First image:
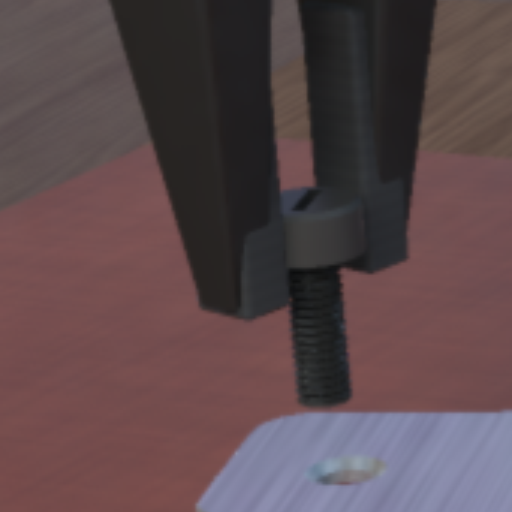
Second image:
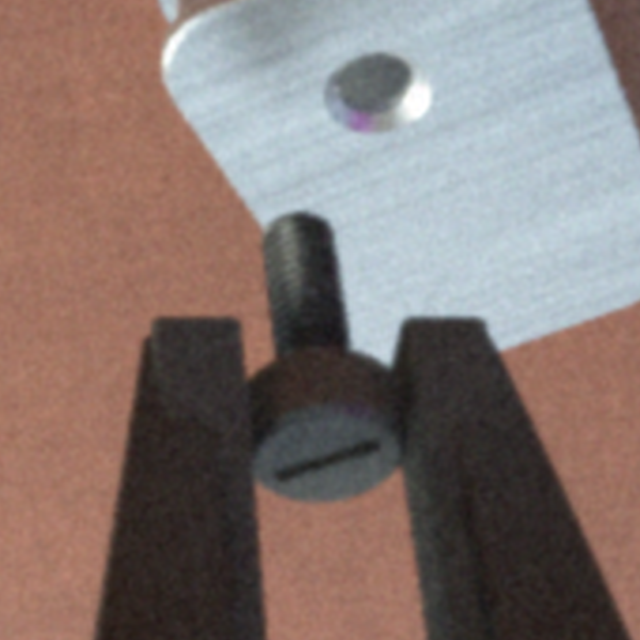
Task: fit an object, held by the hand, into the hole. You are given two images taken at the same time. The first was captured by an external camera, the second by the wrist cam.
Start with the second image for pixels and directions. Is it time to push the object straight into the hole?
Not yet. Shift the object 11.1 mm right and 4.4 mm to the near side. Then slide it straight in.
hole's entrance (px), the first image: (346, 470)
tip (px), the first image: (324, 399)
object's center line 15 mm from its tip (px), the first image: (315, 297)
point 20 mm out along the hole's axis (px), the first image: (333, 338)
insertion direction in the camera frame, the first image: [0.05, 0.95, 0.32]
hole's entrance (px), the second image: (377, 93)
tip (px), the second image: (297, 235)
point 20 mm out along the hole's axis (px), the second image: (404, 222)
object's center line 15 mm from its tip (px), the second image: (312, 345)
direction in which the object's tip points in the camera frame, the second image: [0.00, -0.76, 0.65]
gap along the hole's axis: 15.0 mm
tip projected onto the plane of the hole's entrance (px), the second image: (284, 139)
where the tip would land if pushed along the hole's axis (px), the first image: (334, 500)

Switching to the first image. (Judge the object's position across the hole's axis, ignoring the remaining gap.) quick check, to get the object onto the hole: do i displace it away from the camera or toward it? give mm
away from the camera, 11.7 mm

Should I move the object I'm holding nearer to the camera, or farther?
I should move it farther.
